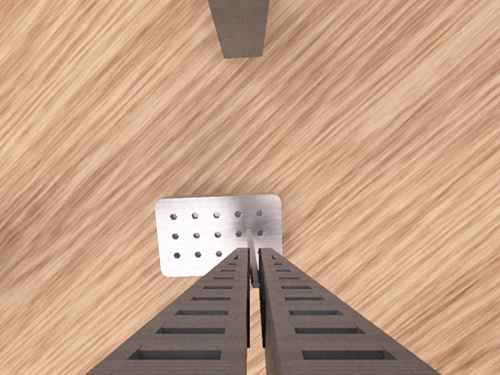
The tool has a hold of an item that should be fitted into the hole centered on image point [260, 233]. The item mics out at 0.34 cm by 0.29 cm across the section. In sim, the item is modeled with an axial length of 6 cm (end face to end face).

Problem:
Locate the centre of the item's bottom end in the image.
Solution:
(248, 231)
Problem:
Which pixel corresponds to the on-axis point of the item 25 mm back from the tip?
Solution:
(251, 247)
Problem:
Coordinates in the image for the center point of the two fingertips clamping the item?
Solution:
(254, 264)
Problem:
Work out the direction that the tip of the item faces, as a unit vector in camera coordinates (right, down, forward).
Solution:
[-0.05, -0.14, 0.99]
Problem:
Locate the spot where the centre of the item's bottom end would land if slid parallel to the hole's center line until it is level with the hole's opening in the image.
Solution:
(248, 229)
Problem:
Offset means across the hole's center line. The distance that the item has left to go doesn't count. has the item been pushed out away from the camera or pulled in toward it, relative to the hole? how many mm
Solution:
pulled in toward the camera, 3 mm
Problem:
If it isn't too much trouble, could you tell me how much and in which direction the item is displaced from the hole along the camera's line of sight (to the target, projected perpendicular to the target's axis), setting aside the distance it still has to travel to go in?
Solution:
3 mm toward the camera
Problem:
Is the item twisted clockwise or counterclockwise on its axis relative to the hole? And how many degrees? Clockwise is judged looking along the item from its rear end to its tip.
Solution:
Can't tell exactly from this view: somewhere between 25 deg clockwise and 19 deg counterclockwise. A closer look or another angle would help.
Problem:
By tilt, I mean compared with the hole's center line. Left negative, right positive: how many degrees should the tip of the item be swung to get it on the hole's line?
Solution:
3°
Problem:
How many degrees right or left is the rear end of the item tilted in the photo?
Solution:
3° right.
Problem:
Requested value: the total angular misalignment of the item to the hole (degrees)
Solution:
3
